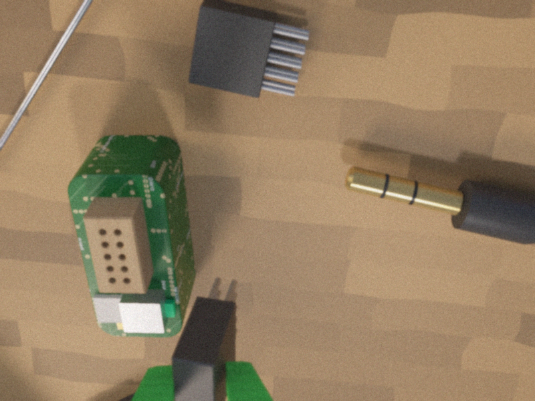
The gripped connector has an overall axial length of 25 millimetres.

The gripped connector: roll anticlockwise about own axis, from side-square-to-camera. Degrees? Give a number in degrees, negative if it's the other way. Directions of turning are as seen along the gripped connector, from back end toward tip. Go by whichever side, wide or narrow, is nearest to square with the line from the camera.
15

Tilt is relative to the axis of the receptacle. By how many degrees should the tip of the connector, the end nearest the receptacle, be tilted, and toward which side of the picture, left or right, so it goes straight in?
6° to the left

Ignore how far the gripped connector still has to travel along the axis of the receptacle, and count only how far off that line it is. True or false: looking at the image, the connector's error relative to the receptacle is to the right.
True

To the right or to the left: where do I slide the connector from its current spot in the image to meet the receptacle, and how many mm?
To the left, 27.2 mm

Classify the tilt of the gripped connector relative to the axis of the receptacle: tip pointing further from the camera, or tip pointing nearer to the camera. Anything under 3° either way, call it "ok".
Nearer

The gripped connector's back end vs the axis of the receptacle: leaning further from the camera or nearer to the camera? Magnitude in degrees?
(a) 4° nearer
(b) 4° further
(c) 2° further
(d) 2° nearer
b

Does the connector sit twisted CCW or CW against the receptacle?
It sits twisted 4° CW.

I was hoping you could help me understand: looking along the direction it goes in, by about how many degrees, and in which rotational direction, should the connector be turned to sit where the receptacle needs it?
4° counterclockwise

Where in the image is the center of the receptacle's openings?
(115, 257)

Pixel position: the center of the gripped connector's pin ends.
(226, 305)

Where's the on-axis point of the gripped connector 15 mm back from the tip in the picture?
(208, 356)

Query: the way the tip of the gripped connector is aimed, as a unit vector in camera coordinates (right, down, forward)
[0.20, -0.54, 0.82]

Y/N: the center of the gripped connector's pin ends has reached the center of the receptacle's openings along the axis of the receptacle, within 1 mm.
No

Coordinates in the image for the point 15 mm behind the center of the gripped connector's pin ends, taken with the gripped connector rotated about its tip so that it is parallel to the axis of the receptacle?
(217, 355)

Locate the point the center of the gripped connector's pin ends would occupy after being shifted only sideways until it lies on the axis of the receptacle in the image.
(99, 290)

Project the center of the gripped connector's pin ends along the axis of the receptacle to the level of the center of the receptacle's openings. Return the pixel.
(233, 271)
